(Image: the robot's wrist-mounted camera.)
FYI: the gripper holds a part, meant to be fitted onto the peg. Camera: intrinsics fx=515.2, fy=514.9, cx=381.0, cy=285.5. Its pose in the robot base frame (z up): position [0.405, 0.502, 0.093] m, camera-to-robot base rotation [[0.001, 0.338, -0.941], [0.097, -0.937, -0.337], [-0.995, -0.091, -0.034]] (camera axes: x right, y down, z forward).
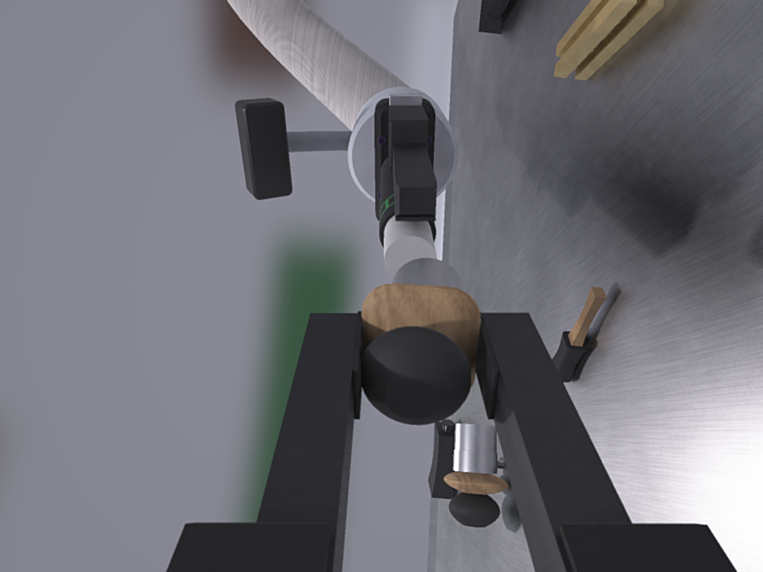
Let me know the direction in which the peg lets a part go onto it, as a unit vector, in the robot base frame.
[-0.99, 0.13, 0.00]
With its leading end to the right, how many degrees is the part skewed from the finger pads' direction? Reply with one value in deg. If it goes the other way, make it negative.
8
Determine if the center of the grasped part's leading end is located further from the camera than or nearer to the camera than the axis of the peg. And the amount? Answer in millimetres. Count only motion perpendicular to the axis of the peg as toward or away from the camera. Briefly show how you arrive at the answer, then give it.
Leading end at (427, 290), peg at (410, 260)
Gap along the axis ≈ 22.4 mm
Pushed straight on, it lands at (423, 262)
Its miss has a component of 3.7 px further from the camera
Scale that way ≈ 2.39 px/mm
Offset = 3.7 / 2.39 = 1.5 mm
Answer: 1.5 mm further
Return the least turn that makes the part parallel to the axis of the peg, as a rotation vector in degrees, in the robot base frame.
[1, 8, 2]
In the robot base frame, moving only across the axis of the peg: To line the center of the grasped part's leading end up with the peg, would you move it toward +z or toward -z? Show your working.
Move to the right ≈ -4.7 mm, along [0.03, 0.24, -0.97]
Move further from the camera ≈ -1.6 mm, along [-0.13, -0.96, -0.24]
z: -4.7 × -0.97 + -1.6 × -0.24 = 4.9 mm
Answer: +z
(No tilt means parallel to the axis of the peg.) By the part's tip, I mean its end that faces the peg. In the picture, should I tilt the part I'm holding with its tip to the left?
Yes
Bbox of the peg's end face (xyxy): [384, 236, 436, 284]
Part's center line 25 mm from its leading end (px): (421, 330)
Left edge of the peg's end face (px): (384, 264)
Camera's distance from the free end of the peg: 19.6 cm
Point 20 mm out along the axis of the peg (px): (412, 284)
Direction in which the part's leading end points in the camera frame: [0.15, -0.47, 0.87]
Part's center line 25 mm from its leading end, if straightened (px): (433, 329)
